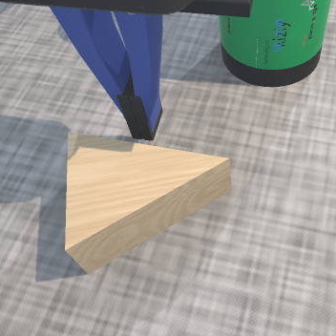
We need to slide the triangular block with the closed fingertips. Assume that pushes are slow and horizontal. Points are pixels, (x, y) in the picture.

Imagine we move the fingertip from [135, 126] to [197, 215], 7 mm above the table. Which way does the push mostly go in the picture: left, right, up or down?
down

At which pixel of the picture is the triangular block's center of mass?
[129, 193]

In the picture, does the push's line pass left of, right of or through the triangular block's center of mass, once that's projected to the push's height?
Right of it

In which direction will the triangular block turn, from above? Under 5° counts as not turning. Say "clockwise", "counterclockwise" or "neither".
clockwise
